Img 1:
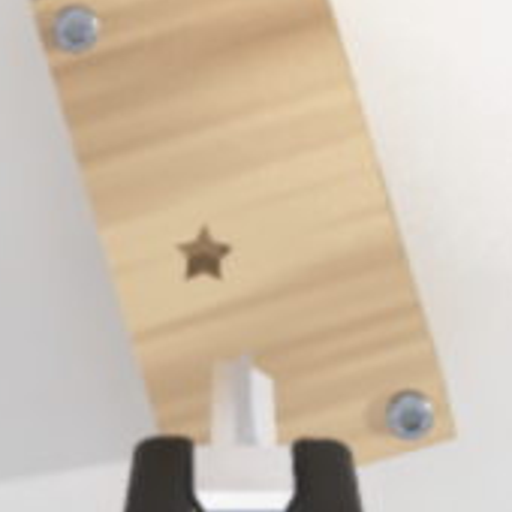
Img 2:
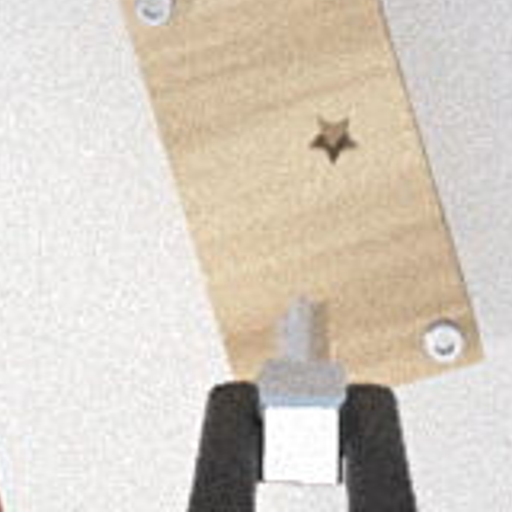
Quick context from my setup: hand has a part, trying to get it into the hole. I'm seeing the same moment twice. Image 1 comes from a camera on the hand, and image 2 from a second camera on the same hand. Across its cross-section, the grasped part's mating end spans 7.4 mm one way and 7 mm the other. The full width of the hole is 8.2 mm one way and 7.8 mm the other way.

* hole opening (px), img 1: x=203, y=256
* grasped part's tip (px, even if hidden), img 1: x=238, y=376
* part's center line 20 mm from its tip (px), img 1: x=241, y=490
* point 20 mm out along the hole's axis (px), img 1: x=200, y=330
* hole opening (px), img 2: x=333, y=139
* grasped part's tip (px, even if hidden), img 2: x=304, y=316
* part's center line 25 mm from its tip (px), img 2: x=301, y=426
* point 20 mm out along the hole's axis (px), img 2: x=337, y=195
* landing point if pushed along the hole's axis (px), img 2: x=303, y=176
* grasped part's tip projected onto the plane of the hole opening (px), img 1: x=238, y=212
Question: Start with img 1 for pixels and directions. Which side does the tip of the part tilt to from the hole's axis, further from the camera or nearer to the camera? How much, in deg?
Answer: nearer, 2°
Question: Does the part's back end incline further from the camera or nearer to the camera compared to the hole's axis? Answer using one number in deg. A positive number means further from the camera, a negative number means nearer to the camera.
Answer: 2
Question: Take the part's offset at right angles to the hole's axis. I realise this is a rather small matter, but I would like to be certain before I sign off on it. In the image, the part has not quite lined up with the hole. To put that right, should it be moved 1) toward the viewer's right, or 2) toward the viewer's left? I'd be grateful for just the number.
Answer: 2
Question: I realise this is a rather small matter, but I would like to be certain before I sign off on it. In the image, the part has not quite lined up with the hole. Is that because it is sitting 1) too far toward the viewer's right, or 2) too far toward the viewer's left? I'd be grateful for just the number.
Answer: 1
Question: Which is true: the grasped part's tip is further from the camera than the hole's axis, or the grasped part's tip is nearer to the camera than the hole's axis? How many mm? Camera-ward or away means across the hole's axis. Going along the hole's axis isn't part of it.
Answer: nearer, 6.3 mm
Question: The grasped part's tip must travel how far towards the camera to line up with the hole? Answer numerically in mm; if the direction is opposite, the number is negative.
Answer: -6.3
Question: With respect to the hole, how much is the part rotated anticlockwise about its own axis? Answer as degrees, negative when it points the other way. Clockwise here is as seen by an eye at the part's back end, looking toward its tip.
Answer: -18
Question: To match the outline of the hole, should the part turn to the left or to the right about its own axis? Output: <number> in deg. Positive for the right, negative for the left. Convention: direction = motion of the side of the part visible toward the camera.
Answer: -18
